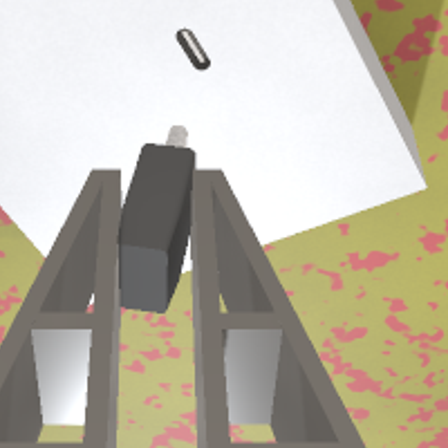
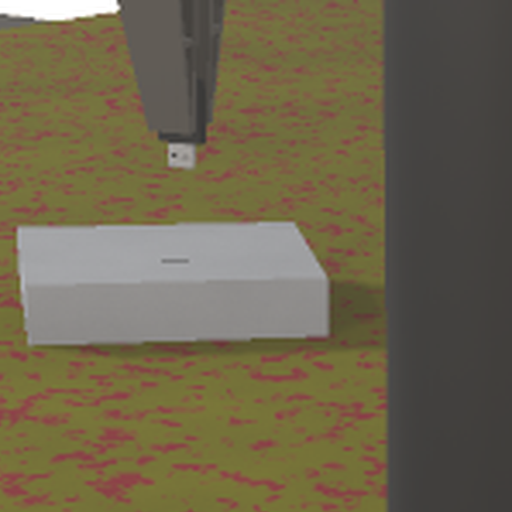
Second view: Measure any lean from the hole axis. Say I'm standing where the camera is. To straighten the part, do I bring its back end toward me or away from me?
Toward
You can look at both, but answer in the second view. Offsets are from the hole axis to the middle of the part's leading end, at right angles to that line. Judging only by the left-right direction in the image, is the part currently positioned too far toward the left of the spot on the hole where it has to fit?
No
